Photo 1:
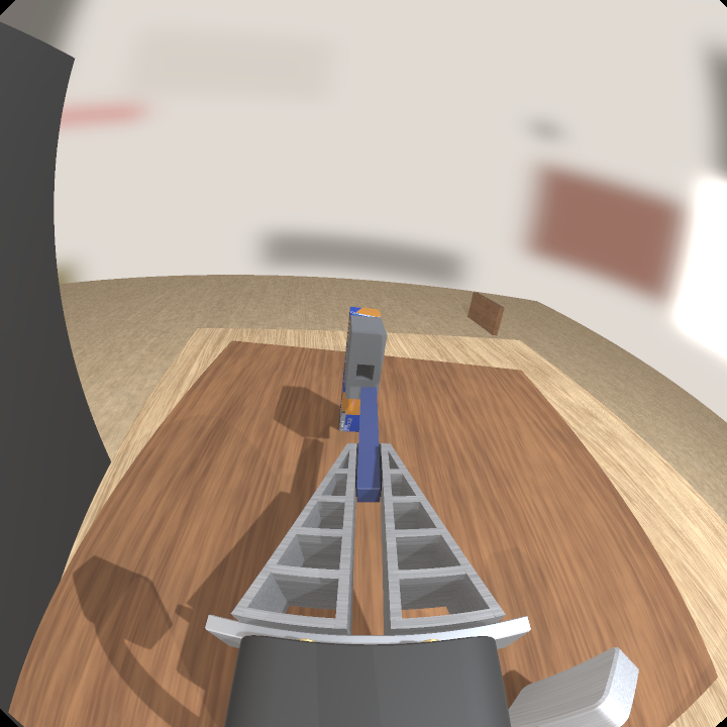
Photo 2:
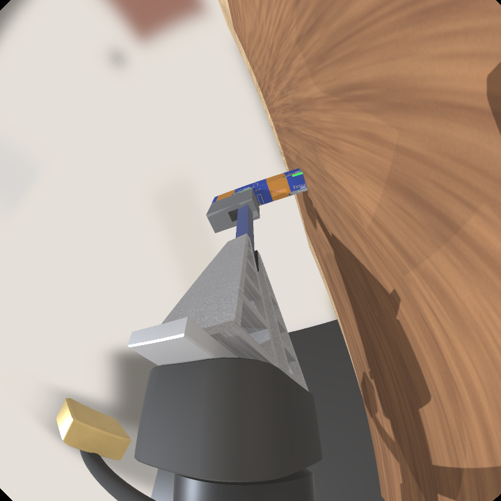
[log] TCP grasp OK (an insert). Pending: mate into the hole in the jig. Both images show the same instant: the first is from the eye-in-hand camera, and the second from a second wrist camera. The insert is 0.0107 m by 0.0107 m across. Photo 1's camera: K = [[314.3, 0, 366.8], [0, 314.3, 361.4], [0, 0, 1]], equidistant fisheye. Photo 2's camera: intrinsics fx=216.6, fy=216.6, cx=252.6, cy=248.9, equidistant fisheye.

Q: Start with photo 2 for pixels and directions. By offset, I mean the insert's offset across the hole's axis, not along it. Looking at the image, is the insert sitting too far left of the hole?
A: No
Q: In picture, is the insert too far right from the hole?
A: Yes
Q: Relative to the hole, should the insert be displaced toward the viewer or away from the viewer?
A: Away from the viewer
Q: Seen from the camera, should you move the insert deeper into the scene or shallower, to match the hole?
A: Deeper
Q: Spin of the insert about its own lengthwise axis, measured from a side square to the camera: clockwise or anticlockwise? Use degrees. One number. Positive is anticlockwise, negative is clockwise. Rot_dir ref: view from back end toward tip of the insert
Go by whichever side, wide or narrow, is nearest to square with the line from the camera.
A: 28.4
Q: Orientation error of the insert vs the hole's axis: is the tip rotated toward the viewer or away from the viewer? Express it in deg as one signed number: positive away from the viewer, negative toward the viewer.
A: -3.7
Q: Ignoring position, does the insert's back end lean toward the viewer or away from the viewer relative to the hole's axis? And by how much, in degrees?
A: away, 3.7 deg
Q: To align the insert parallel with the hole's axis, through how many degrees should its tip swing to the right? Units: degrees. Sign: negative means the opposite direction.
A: 2.2
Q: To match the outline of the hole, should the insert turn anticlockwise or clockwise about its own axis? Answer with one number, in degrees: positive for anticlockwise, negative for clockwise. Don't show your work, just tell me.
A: -6.4
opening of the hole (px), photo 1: (365, 372)
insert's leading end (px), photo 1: (368, 393)
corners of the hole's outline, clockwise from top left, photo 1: (357, 364), (374, 365), (372, 380), (355, 379)
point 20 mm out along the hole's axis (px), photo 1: (367, 387)
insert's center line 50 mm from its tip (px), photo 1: (368, 440)
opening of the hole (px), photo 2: (235, 215)
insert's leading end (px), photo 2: (245, 210)
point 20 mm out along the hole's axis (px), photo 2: (233, 223)
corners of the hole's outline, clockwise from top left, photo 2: (227, 212), (238, 208), (242, 218), (232, 222)
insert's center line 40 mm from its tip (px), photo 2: (245, 232)
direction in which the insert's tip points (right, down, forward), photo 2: [-0.02, -0.60, 0.80]
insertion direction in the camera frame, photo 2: [0.01, -0.54, 0.84]
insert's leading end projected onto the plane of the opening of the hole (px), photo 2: (245, 208)
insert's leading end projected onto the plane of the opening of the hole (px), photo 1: (368, 388)
